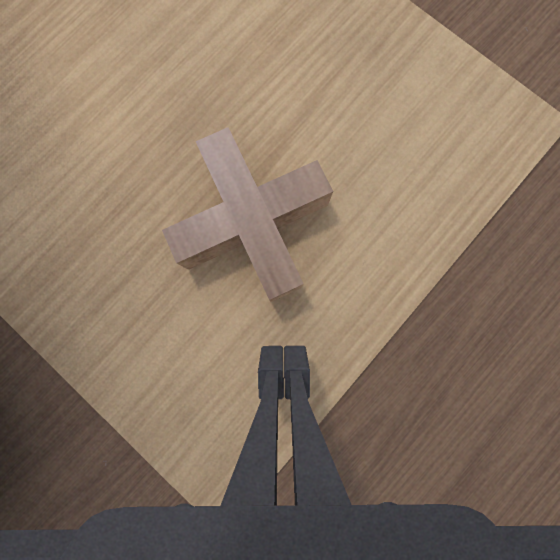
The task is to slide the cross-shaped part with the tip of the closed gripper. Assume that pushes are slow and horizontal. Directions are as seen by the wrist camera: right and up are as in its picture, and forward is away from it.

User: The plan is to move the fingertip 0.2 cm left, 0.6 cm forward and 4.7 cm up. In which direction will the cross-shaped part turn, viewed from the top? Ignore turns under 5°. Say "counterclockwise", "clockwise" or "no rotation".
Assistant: counterclockwise

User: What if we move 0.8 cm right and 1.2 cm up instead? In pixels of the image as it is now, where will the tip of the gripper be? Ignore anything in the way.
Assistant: (301, 331)
